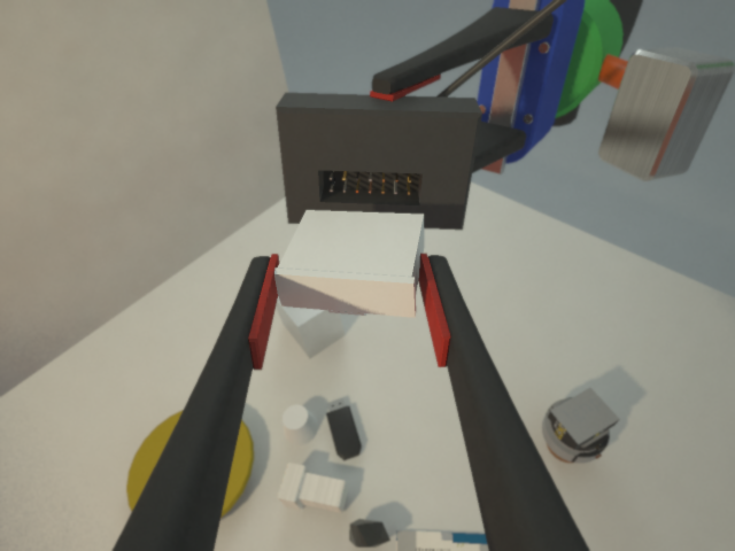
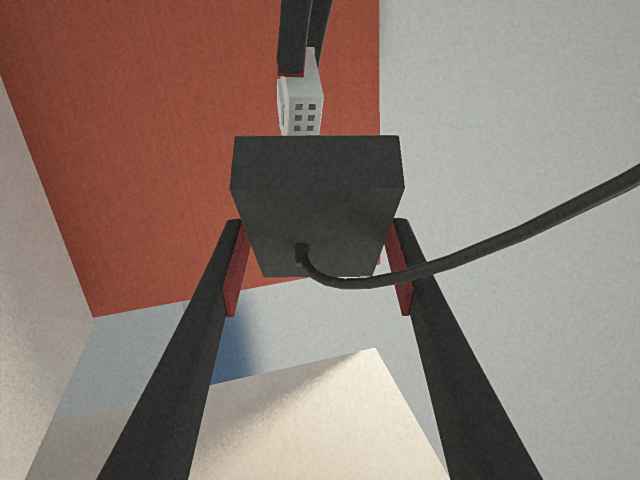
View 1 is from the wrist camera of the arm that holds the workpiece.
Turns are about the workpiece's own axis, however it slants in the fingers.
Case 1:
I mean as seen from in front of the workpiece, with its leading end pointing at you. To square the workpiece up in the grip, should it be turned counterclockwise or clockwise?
counterclockwise

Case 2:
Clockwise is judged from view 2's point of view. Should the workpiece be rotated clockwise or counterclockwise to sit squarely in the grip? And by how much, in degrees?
7.4° counterclockwise

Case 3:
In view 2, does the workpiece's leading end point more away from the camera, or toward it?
toward

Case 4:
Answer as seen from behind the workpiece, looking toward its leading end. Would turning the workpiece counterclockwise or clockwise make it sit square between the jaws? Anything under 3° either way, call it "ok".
clockwise

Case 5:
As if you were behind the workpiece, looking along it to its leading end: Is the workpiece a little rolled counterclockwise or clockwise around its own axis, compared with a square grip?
counterclockwise
